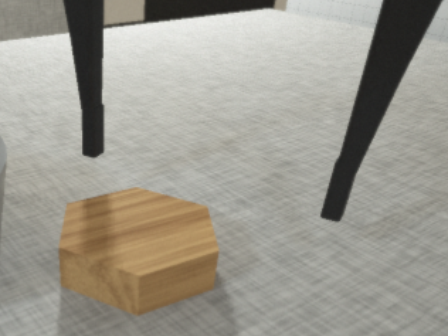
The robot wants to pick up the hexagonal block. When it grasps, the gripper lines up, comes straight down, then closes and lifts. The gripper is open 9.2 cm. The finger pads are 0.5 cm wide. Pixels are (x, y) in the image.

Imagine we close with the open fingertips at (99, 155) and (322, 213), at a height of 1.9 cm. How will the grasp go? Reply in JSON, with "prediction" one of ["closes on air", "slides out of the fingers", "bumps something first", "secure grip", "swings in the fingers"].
{"prediction": "closes on air"}
